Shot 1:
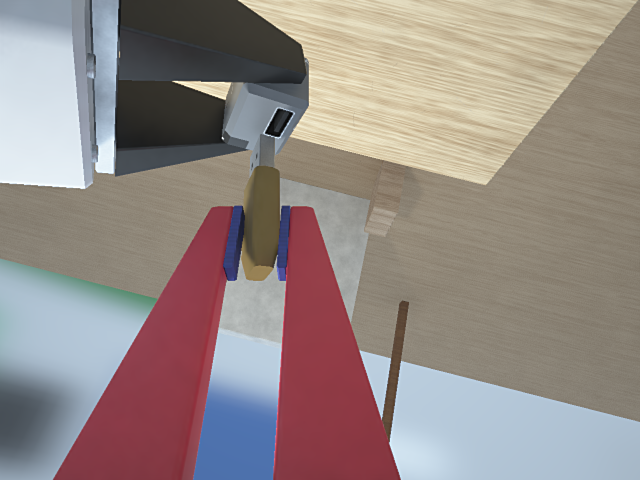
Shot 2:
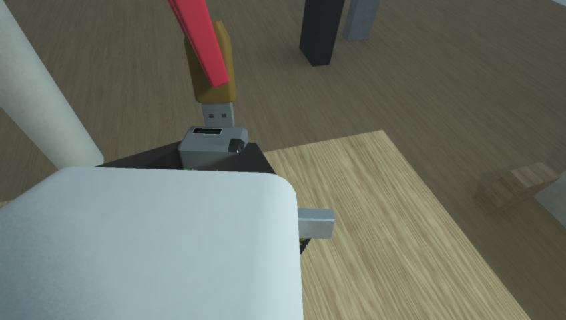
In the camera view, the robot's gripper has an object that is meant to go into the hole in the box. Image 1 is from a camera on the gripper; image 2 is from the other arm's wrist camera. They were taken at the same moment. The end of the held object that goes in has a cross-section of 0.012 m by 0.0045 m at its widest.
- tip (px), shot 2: (220, 125)
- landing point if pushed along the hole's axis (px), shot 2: (221, 134)
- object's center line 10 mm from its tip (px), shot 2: (217, 103)
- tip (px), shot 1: (262, 147)

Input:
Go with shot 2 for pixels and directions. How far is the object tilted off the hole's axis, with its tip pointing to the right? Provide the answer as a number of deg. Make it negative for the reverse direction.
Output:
1

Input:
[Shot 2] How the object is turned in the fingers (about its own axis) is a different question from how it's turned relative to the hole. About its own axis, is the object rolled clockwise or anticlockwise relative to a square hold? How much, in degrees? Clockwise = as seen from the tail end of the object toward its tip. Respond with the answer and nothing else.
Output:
23 degrees clockwise
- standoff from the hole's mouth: 4.6 mm

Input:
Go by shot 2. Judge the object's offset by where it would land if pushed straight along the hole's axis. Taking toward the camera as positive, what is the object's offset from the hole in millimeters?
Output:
4.5 mm
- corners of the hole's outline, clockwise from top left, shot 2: (195, 128), (222, 128), (219, 134), (192, 133)
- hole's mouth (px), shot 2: (207, 131)
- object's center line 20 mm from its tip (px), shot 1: (260, 204)
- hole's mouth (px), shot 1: (278, 123)
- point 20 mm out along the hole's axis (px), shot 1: (276, 181)
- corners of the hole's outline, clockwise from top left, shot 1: (277, 107), (294, 112), (279, 137), (264, 133)

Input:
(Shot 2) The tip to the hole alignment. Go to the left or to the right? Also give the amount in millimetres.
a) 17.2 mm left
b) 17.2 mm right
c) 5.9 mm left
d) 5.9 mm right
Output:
c
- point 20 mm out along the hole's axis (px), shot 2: (200, 88)
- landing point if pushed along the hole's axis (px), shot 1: (262, 134)
